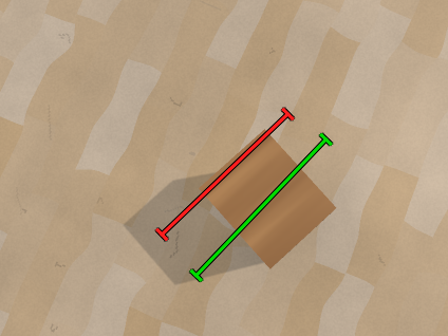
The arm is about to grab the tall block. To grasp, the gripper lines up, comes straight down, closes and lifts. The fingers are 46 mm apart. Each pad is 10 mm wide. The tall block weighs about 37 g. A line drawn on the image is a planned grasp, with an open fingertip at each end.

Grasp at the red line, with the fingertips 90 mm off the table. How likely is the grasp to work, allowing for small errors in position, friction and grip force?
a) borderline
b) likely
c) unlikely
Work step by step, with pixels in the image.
Open fingertips: (161, 234) and (287, 114)
Way in: clear.
The fingers overlap it by 7 mm from their tips.
Width at the pads: 22 mm
Once gripped, the pads press on it head-on.
Weight: about 37 g
Center of mass: (274, 204), 12 mm horizontally from the middle of where it's gripped
The pads can hold that.
Answer: b
